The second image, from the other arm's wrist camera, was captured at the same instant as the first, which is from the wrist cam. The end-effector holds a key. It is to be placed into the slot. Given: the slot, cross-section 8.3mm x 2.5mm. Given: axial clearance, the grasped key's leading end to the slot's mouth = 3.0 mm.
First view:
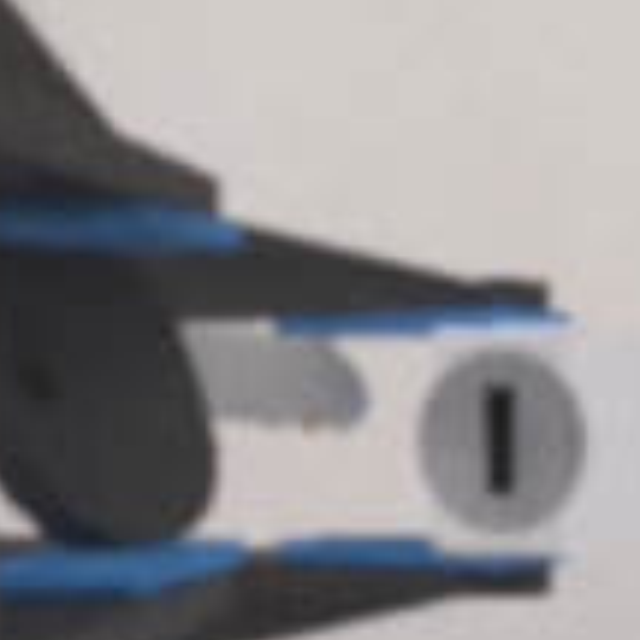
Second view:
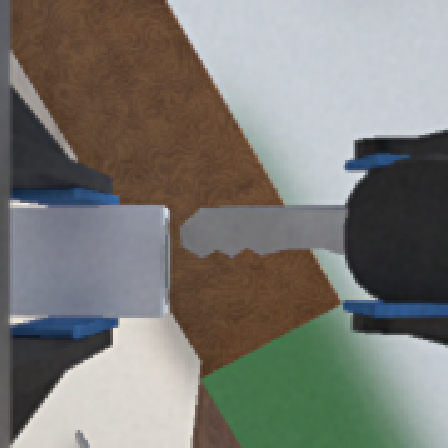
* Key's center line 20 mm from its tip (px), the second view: (321, 233)
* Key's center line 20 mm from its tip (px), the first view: (208, 388)
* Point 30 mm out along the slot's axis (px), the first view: (289, 450)
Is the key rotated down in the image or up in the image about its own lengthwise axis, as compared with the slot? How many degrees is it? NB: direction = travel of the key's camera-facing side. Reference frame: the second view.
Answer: 22.5° down
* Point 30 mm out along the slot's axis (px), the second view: (362, 261)
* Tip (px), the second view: (181, 235)
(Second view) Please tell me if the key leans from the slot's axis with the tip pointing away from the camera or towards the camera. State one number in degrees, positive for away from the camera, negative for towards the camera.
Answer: 0.4
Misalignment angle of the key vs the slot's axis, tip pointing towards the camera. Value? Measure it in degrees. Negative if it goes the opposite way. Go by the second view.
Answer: -0.4
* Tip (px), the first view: (355, 391)
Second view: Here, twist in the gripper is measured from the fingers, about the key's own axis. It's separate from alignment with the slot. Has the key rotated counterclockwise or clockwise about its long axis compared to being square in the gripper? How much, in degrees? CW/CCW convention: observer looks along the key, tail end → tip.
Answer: 22.5° counterclockwise
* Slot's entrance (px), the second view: (166, 261)
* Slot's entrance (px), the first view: (499, 441)
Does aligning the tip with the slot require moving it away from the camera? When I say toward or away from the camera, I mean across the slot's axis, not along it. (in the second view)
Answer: Yes
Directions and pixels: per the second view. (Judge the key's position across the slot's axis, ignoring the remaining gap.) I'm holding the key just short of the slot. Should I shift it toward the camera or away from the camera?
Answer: I should shift it away from the camera.
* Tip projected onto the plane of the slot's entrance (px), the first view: (374, 391)
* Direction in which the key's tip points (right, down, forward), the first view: [0.53, 0.01, 0.85]
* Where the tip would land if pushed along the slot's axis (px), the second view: (161, 235)
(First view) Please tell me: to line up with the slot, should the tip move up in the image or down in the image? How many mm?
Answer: 4.0 mm down
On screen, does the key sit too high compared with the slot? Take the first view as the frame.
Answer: Yes
